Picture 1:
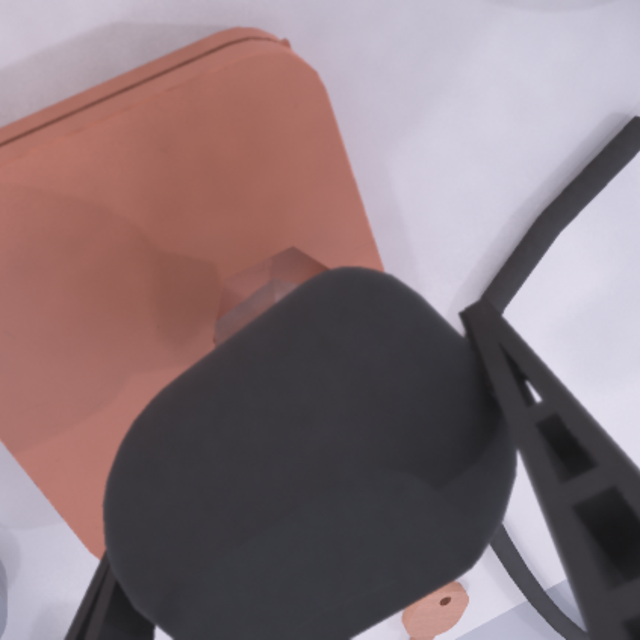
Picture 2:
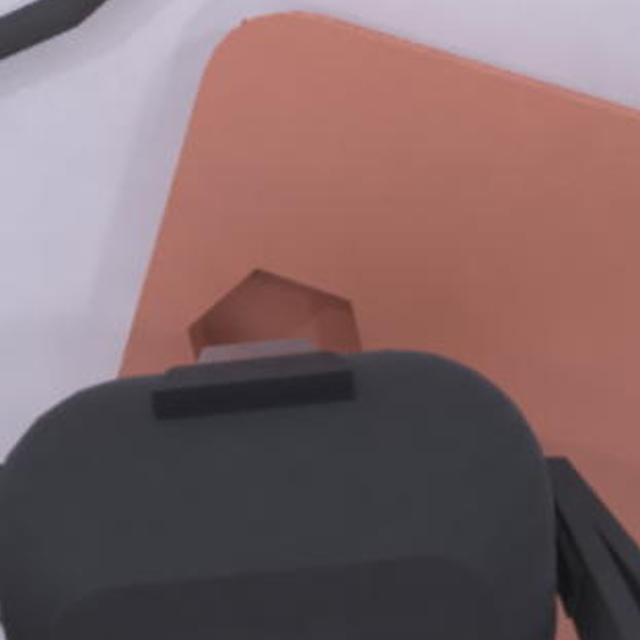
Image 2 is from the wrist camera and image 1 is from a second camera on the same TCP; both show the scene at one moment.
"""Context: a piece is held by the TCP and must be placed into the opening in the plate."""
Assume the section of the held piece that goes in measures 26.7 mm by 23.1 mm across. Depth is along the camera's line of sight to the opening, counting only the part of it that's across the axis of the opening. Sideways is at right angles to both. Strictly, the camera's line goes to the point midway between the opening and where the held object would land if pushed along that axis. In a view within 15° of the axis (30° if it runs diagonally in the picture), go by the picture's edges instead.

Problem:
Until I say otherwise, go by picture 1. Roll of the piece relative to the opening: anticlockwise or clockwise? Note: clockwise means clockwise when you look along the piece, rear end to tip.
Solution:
Anticlockwise
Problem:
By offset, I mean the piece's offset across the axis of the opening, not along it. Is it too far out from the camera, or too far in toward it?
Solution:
Too far in toward the camera, 3.5 mm.
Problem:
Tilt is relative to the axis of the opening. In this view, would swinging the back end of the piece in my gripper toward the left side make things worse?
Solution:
Yes
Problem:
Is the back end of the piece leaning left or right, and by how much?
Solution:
Left, 14°
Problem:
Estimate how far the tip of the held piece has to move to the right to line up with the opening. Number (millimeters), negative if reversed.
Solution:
0.9
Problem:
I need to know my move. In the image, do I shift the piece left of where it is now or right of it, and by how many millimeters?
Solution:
Right of it, 0.9 mm
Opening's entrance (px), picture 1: [279, 309]
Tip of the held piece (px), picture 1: [287, 334]
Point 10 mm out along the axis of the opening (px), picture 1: [296, 341]
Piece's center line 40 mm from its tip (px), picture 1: [312, 534]
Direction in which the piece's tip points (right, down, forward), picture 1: [-0.07, -0.48, 0.88]
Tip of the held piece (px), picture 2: [265, 416]
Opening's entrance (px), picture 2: [278, 361]
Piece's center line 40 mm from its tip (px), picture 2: [277, 631]
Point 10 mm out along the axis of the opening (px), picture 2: [265, 387]
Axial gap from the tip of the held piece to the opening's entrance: 11.3 mm
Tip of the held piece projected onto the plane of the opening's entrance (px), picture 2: [279, 385]
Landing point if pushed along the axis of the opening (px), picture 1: [268, 299]
